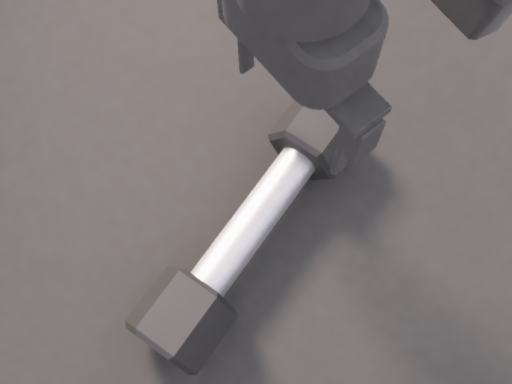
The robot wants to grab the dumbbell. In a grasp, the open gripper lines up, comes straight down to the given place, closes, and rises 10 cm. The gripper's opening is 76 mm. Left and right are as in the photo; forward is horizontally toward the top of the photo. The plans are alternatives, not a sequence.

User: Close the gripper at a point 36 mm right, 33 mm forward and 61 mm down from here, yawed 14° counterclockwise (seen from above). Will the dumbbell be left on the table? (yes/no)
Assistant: yes

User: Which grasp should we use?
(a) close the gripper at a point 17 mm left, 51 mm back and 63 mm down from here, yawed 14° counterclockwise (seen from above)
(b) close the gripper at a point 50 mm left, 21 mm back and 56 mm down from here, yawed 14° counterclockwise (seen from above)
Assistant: (a)

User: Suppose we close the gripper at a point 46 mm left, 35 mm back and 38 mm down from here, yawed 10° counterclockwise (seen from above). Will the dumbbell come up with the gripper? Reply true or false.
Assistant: false
